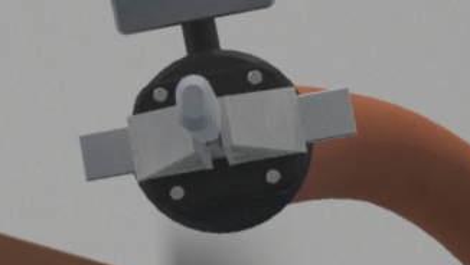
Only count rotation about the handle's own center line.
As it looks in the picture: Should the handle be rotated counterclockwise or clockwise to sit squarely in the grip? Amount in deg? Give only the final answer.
counterclockwise, 7°
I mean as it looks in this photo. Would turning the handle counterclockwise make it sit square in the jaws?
yes
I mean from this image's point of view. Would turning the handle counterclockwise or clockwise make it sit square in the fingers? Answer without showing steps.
counterclockwise
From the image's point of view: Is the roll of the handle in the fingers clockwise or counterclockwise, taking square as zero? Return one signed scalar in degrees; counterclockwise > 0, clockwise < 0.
-7
